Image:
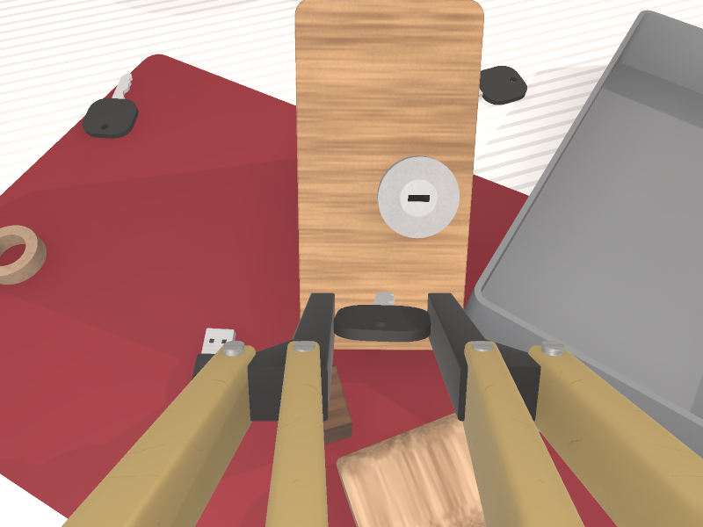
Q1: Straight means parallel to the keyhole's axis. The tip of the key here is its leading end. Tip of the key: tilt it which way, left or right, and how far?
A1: 6° to the left
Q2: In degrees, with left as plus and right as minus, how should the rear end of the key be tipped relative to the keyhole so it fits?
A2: -6°
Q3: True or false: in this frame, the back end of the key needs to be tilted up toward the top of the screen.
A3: False
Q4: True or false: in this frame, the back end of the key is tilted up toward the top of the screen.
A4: True
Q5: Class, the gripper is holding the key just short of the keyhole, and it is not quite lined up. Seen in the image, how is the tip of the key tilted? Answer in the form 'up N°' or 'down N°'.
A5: down 6°
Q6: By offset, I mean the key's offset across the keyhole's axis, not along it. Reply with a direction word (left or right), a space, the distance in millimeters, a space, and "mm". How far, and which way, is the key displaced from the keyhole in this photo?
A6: left 11.3 mm
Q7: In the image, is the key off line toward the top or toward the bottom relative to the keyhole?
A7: Toward the bottom
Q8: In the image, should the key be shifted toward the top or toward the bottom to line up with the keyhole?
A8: Toward the top
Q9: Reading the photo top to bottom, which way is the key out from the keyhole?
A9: Toward the bottom
